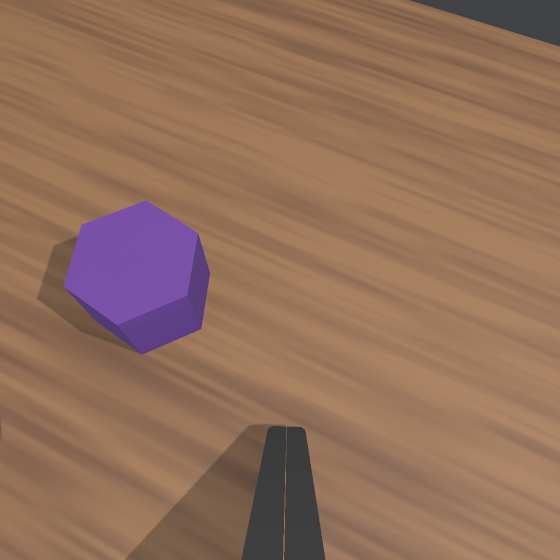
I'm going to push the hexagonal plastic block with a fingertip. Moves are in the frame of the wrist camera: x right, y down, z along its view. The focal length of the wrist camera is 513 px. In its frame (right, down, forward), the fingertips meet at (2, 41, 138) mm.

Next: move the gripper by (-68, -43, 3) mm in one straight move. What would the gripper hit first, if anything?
The hexagonal plastic block

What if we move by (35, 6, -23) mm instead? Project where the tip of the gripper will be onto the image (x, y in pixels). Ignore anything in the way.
(443, 492)

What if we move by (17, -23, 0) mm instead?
(350, 346)
